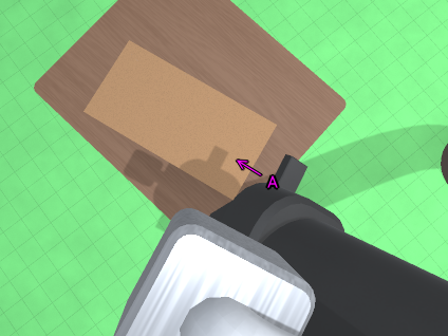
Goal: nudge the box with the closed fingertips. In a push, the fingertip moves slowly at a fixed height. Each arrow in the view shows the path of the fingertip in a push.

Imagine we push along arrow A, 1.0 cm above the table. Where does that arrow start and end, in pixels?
From (260, 174) to (237, 160)

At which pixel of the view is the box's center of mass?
(184, 125)

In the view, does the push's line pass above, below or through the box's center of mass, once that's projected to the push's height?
Through it

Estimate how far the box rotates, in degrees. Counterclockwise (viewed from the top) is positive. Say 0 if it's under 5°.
0
